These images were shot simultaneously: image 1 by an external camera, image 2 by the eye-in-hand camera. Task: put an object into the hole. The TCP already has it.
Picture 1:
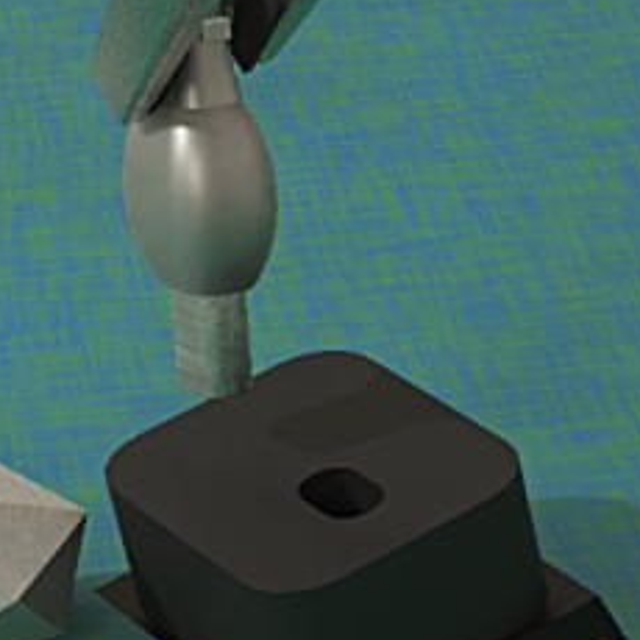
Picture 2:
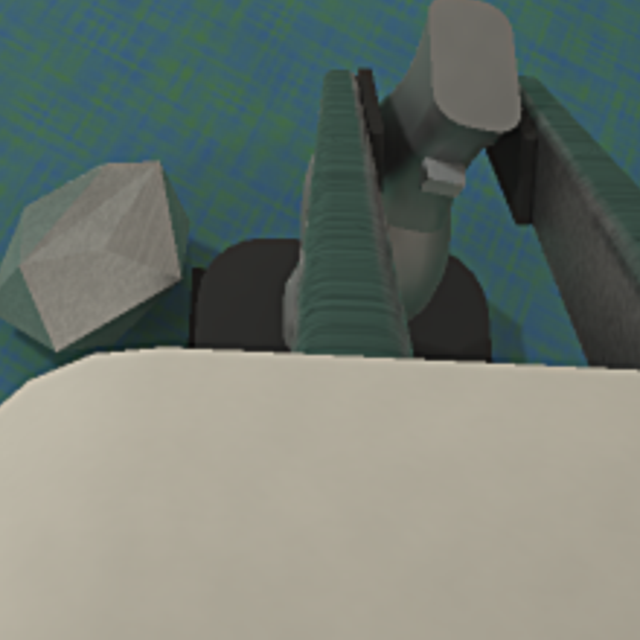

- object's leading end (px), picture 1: x=216, y=386
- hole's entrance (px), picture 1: x=340, y=492
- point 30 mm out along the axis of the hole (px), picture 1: x=301, y=331
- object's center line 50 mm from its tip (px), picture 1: x=190, y=84
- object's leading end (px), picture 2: x=309, y=317
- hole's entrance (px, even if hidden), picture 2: x=337, y=500
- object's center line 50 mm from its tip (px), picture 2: x=412, y=156
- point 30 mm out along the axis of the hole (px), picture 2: x=349, y=458
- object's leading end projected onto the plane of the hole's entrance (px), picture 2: x=306, y=340
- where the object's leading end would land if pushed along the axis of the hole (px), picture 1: x=232, y=452
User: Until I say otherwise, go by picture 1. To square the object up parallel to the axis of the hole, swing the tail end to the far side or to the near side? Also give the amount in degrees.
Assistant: near side, 14 degrees
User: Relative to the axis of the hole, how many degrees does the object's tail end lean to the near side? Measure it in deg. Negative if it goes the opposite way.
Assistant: -14
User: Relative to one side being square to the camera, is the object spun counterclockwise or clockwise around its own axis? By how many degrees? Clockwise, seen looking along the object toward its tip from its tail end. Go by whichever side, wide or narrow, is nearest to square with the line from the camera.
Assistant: counterclockwise, 26 degrees
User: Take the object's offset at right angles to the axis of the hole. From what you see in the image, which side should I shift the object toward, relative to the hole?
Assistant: The right
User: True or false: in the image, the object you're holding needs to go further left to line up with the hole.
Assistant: False
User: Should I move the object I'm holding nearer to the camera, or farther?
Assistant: I should move it nearer.
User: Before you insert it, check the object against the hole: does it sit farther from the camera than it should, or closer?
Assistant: Farther
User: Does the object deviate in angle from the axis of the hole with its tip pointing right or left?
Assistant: left
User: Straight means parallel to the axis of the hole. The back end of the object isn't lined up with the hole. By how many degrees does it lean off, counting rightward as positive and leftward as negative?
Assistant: +9°
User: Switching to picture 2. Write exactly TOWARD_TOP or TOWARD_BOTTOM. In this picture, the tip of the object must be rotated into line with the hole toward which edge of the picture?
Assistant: TOWARD_TOP
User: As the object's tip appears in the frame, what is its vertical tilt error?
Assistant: Tip tilted down
